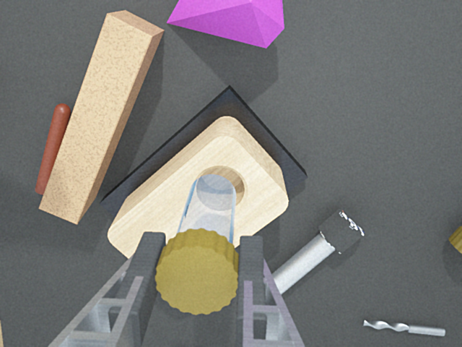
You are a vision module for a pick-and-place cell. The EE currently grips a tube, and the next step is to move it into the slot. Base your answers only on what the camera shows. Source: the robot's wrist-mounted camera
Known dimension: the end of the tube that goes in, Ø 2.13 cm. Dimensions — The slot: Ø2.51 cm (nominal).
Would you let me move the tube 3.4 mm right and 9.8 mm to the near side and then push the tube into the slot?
Not yet. That move goes the wrong way. Shift the tube 3.4 mm right and 9.8 mm to the far side. Then guide it straight in.
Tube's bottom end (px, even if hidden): [212, 195]
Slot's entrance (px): [220, 191]
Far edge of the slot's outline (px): [217, 212]
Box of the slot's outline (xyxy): [195, 168, 244, 212]
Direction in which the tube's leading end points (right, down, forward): [0.04, -0.40, 0.92]
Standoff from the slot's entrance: 24.4 mm
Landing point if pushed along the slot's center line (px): [215, 173]
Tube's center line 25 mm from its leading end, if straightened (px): [208, 223]
